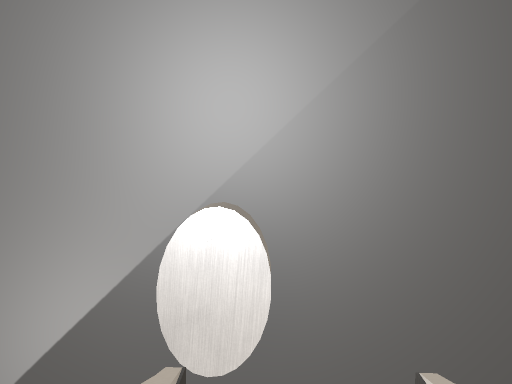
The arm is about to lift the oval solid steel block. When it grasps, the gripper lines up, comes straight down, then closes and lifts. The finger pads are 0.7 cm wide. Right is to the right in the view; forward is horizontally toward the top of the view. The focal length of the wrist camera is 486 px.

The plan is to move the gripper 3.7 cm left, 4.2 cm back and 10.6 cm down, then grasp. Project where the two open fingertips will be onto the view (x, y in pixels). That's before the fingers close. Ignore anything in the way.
[150, 362] and [277, 365]

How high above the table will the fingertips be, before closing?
0.7 cm

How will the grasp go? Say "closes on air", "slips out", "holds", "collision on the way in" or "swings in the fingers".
slips out
